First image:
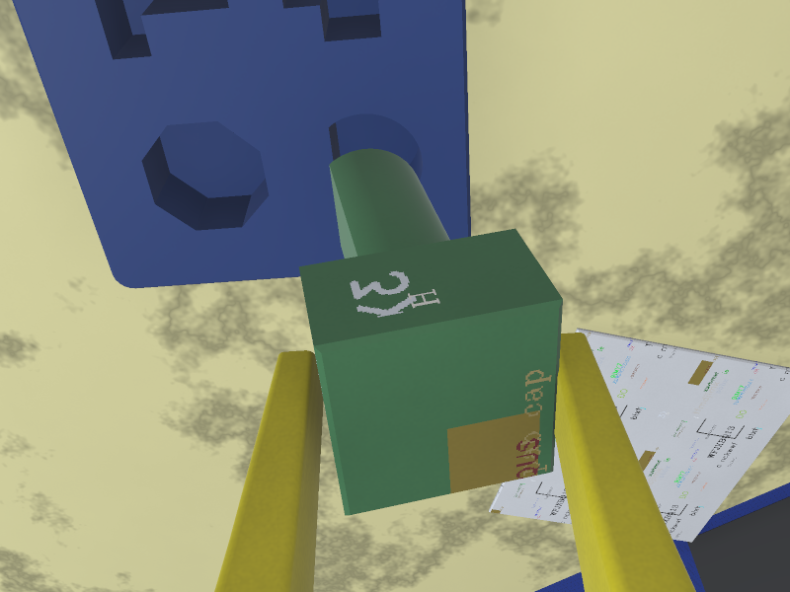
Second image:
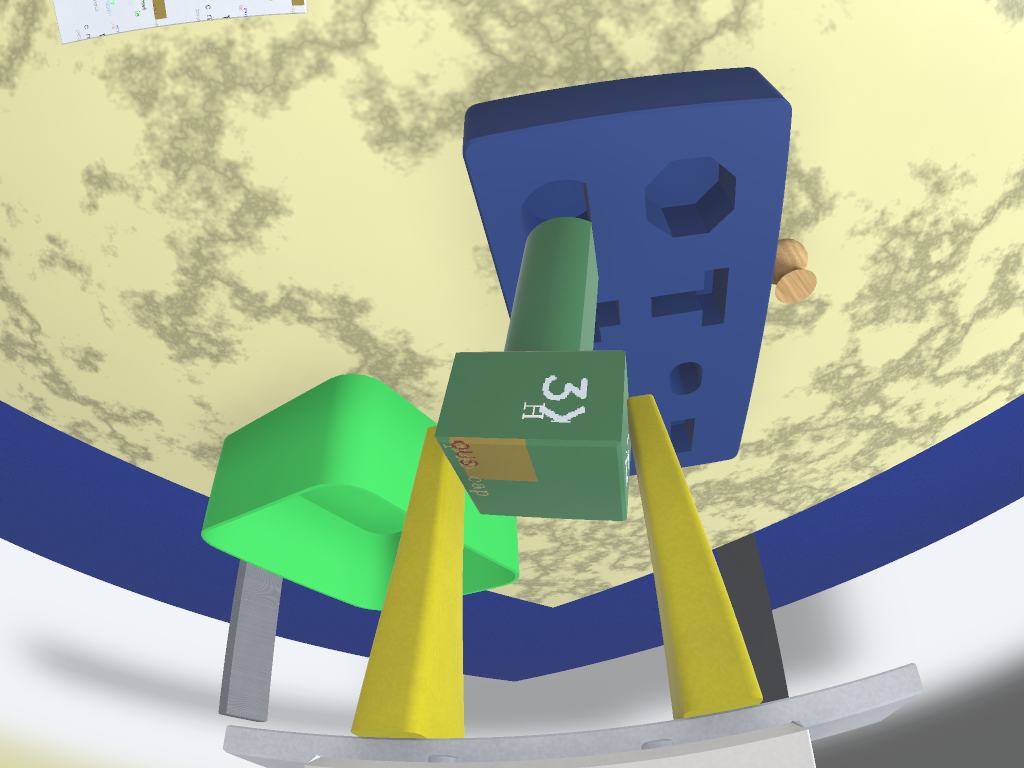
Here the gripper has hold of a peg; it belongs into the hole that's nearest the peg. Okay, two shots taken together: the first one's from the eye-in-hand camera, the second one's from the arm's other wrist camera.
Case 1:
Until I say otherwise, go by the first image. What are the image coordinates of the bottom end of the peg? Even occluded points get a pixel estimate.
(366, 201)
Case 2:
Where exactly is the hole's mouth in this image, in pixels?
(367, 166)
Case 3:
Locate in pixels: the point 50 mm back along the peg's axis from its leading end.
(406, 307)
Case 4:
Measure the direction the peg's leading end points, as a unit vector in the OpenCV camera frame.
[-0.19, -0.56, 0.80]
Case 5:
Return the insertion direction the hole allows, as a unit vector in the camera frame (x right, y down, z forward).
[0.00, -0.60, 0.80]
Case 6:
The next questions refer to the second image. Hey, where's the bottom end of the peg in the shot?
(569, 252)
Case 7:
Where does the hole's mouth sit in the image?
(564, 217)
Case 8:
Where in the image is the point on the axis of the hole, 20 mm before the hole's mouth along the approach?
(570, 251)
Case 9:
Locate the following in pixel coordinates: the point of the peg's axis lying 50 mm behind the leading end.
(554, 372)
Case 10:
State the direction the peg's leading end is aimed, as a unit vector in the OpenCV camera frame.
[0.15, -0.81, 0.57]
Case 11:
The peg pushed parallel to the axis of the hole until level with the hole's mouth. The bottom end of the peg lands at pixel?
(563, 217)
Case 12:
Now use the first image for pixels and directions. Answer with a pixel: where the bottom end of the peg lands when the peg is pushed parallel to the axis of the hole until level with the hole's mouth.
(368, 166)
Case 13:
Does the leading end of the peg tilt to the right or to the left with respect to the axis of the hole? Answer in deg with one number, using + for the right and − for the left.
-11
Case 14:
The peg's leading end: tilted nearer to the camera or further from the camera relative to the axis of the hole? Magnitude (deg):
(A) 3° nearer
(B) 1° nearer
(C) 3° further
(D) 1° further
C
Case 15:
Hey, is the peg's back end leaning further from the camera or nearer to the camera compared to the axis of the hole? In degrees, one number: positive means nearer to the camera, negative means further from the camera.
+3
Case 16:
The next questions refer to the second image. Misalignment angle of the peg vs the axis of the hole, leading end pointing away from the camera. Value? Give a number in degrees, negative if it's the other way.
-1
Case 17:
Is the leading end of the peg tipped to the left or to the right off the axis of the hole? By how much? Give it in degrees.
Right, 11°
